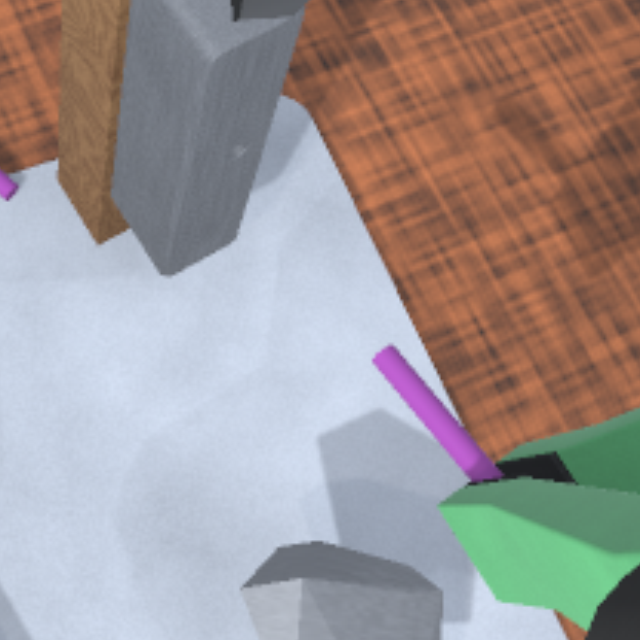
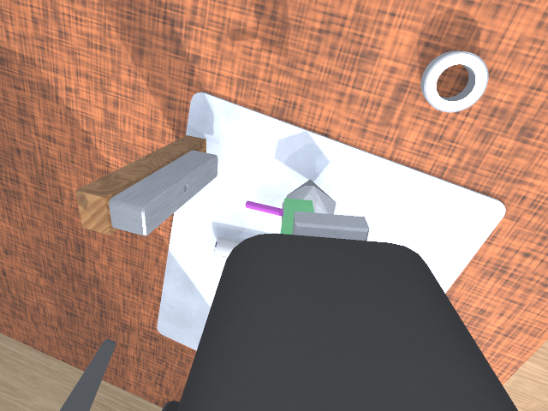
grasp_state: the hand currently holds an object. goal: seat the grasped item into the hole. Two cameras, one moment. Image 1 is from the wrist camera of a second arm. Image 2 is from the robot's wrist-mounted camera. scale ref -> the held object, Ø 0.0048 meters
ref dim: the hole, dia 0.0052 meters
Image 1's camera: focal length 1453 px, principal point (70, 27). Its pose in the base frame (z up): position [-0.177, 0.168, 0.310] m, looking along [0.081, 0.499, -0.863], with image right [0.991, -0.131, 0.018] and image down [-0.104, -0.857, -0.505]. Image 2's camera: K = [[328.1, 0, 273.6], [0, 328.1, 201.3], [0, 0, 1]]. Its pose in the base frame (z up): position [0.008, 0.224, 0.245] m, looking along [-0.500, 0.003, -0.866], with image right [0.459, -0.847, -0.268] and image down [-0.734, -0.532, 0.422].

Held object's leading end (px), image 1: (382, 353)
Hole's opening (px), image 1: (237, 152)
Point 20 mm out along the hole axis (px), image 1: (296, 239)
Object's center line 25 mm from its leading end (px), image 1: (481, 471)
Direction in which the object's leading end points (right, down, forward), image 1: [-0.54, -0.66, 0.51]
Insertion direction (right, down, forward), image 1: [-0.50, -0.75, 0.43]
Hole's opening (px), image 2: (186, 188)
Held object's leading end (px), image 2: (247, 204)
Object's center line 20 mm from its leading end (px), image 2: (275, 210)
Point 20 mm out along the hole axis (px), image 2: (212, 194)
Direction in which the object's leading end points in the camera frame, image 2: [-0.92, -0.21, 0.32]
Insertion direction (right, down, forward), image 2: [-0.96, -0.21, 0.19]
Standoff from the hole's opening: 46 mm
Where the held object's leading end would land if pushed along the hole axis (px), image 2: (183, 189)
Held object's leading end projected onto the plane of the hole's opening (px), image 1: (239, 145)
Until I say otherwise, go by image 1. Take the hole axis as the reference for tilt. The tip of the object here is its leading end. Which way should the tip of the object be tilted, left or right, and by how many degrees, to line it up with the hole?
Right, 5 degrees
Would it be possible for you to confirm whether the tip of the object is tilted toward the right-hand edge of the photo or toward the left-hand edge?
It is tilted toward the left-hand edge.
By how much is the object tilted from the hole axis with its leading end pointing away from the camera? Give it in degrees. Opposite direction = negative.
5
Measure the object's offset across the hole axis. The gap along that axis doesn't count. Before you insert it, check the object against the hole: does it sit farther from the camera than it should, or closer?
Closer
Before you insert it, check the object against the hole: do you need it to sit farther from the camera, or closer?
Farther
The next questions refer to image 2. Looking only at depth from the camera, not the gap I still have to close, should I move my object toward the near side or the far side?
Toward the far side.
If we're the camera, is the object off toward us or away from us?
toward us
